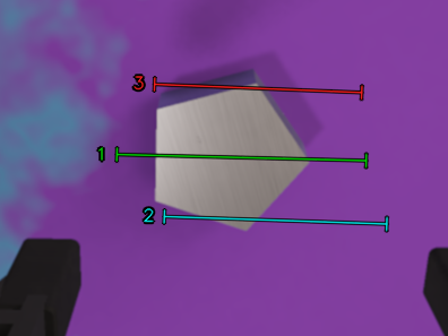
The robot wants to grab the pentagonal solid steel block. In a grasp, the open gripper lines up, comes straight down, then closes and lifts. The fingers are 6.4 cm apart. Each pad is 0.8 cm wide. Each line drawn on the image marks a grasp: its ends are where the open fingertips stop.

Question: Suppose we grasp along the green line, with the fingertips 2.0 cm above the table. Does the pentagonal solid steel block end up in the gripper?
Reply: No
